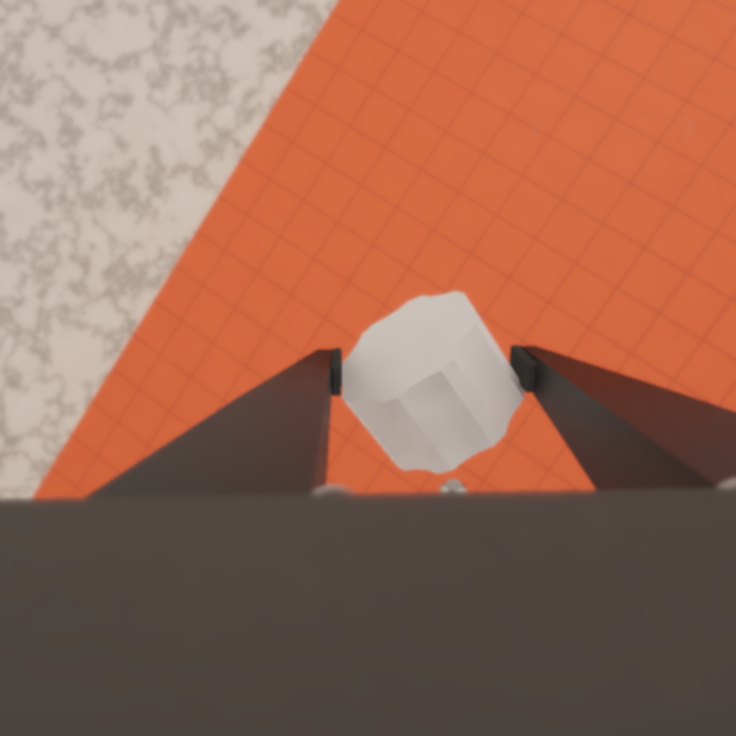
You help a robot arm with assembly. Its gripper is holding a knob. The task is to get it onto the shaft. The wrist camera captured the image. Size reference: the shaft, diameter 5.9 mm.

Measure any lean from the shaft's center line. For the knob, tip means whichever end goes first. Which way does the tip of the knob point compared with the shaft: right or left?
Right

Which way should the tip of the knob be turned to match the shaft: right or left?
Left

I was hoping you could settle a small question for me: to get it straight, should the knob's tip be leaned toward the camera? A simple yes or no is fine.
Yes

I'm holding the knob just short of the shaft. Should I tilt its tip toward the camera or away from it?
Toward the camera.
